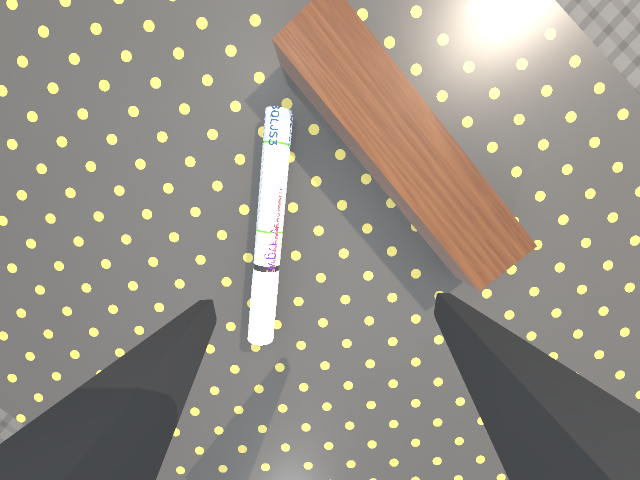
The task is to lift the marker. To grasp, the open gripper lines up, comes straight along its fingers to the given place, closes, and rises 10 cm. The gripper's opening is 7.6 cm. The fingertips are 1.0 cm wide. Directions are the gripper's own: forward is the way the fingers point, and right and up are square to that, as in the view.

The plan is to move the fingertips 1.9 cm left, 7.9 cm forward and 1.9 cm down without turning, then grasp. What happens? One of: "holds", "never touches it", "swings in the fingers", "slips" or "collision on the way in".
holds

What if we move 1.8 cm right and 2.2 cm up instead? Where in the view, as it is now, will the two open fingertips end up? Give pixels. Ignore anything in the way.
(259, 251) and (501, 244)

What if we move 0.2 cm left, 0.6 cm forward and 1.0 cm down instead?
(218, 321) and (419, 315)

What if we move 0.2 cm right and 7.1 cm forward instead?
(259, 233) and (392, 229)

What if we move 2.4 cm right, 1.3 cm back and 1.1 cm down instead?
(282, 360) and (521, 354)

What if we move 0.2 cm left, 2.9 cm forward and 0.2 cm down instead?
(233, 273) and (406, 268)

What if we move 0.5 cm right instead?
(229, 309) and (450, 303)
